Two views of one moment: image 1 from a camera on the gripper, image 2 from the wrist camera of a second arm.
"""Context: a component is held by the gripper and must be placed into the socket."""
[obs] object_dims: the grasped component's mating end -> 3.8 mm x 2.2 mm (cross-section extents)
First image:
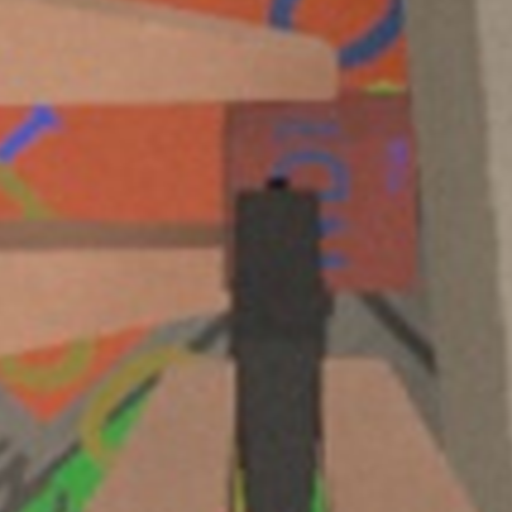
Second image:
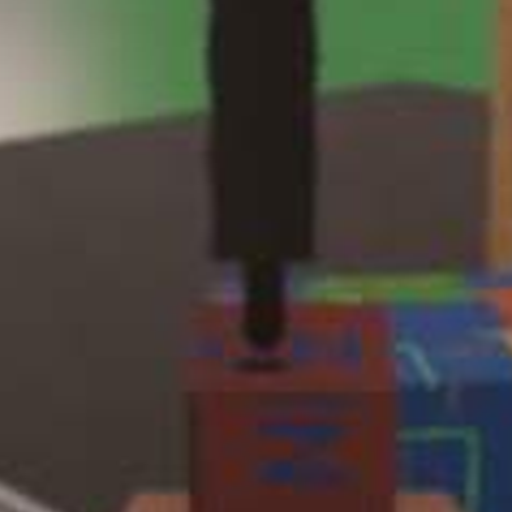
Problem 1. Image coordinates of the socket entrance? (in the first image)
[277, 195]

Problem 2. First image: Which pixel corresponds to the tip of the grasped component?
[277, 201]

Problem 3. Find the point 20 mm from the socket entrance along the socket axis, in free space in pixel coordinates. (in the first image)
[278, 256]

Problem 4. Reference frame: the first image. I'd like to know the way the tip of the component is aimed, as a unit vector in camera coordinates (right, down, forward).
[-0.03, -0.28, 0.96]

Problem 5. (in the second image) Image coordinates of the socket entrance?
[263, 365]

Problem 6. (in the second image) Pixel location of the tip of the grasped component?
[264, 348]

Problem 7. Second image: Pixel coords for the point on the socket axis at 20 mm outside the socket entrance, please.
[261, 152]

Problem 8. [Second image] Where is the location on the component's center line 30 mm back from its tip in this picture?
[262, 19]

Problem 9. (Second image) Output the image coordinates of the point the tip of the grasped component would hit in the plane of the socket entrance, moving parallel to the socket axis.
[264, 365]

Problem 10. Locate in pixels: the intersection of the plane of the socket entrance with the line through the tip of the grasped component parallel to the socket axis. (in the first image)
[277, 196]

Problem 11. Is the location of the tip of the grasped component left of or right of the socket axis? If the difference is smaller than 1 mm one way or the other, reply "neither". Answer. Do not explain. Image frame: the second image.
neither

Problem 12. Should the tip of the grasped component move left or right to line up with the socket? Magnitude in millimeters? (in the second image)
0 mm

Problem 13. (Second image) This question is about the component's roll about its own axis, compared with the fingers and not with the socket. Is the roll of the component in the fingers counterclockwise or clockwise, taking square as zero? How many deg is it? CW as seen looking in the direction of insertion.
Can't tell exactly from this view: probably between 28° clockwise and 6° counterclockwise. I'd look again from closer, or from another side.

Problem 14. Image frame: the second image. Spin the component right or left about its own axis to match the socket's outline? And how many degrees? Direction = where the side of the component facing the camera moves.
Unclear from this view: probably between 27° left and 7° right. A closer look or another angle would help.
